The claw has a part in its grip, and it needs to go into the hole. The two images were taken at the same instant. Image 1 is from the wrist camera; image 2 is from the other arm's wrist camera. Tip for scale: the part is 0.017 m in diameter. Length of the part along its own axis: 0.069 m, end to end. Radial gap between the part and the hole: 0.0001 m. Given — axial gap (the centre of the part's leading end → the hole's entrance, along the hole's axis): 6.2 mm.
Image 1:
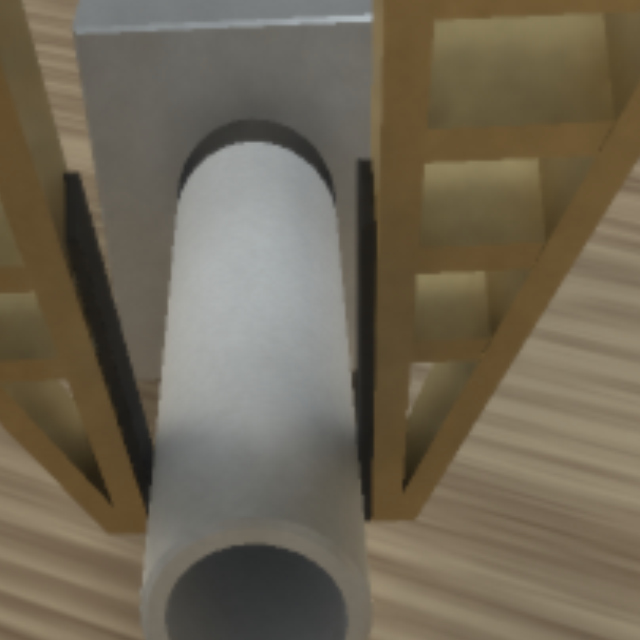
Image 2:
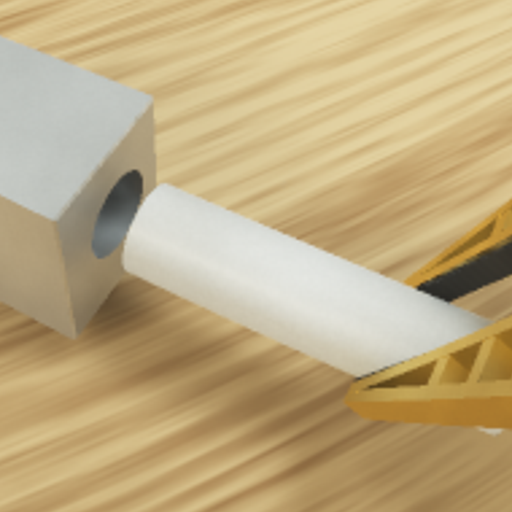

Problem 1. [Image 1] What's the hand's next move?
It's lined up and straight, so slide it straight in.

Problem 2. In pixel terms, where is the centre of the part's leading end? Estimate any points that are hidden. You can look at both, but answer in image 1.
[257, 228]

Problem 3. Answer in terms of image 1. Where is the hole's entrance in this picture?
[257, 205]

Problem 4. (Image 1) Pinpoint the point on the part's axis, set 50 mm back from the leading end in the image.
[257, 482]

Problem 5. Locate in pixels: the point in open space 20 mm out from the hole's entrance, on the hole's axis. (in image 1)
[257, 286]

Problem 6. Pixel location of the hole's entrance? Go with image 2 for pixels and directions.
[118, 214]

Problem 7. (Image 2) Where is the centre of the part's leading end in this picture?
[148, 228]

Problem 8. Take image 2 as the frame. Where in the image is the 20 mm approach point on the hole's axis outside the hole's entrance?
[218, 259]

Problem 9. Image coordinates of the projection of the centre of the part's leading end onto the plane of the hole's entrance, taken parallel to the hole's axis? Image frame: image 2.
[118, 214]

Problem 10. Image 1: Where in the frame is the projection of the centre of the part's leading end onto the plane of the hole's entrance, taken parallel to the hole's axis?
[257, 204]
